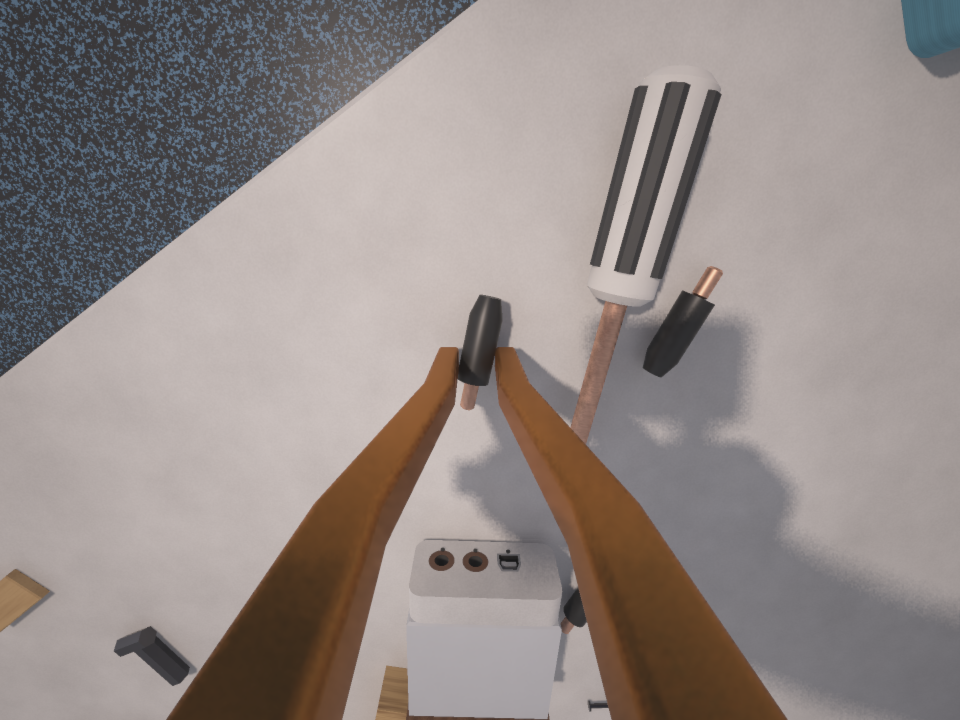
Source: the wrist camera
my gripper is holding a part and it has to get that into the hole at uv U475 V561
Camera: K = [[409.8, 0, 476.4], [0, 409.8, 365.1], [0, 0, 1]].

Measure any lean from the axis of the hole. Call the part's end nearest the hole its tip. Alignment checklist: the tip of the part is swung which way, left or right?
left

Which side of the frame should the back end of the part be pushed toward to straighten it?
Left

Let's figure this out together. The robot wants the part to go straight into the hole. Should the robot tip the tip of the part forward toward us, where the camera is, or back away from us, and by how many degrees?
Back away from us, 6 degrees.

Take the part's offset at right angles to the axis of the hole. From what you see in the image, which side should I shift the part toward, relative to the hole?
The right
